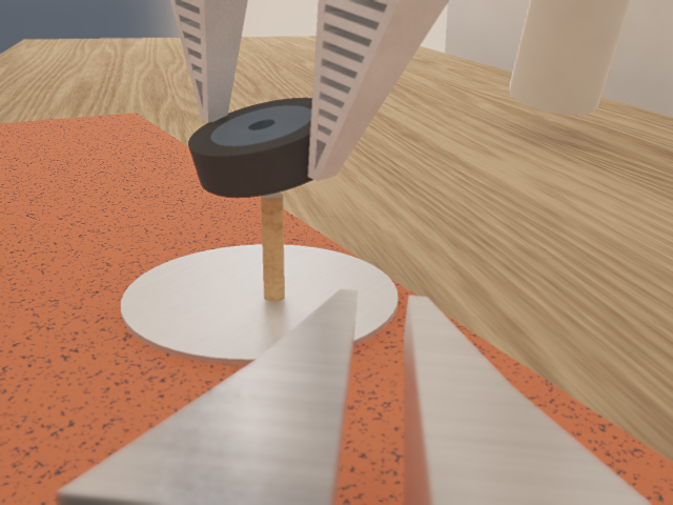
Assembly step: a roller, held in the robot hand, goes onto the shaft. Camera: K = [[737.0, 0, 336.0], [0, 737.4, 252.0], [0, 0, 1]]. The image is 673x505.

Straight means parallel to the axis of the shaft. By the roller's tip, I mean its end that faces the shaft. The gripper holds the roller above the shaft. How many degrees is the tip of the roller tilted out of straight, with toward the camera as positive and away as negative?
-7.0°
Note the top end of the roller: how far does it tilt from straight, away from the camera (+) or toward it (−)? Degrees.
-7.0°
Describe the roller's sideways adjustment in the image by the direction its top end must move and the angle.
Right, 12.6°
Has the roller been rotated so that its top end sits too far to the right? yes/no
no
